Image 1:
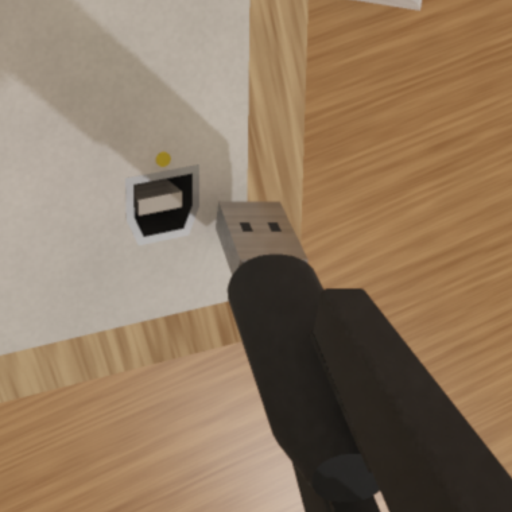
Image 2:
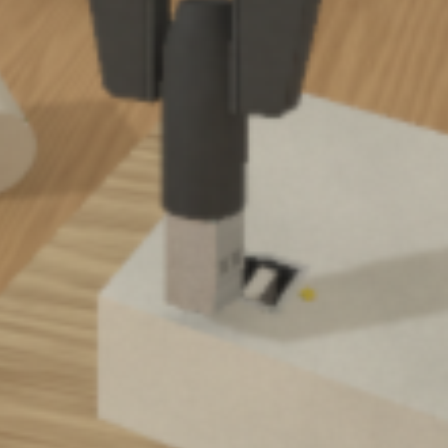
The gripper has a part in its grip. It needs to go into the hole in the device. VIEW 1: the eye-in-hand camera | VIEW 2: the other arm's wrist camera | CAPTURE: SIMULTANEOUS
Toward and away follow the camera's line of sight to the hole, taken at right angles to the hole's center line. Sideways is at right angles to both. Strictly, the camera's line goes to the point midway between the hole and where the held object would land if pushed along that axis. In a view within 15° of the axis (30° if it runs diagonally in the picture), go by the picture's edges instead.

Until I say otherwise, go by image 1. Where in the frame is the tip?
[245, 222]
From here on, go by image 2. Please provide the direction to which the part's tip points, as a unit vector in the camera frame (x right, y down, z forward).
[-0.01, 0.97, 0.23]
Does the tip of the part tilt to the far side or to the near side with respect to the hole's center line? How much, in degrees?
20 degrees to the near side
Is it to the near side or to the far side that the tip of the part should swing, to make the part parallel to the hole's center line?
far side
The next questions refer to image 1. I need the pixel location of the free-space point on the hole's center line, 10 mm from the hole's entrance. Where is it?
[201, 240]
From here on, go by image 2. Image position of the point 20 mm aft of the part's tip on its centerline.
[204, 143]
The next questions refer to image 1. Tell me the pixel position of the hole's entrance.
[163, 206]
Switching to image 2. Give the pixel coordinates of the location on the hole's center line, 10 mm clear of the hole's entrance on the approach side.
[264, 217]
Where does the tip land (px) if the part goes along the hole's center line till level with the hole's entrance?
[200, 319]
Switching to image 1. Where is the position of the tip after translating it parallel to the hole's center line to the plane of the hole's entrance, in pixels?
[233, 213]
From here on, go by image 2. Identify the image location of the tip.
[201, 301]
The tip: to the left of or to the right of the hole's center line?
left
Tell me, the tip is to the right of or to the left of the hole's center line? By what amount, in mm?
6.9 mm left
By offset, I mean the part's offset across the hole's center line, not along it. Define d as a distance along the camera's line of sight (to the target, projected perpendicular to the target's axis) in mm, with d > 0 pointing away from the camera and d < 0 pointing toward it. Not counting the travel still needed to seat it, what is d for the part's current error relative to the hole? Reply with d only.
-8.6
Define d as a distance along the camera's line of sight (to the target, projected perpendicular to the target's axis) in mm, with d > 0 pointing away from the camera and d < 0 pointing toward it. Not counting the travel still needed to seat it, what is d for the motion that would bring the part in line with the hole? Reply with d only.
8.6
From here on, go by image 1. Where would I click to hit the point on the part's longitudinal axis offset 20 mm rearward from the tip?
[291, 335]
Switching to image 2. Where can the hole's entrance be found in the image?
[259, 278]
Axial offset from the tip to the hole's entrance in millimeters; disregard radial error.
2.9 mm
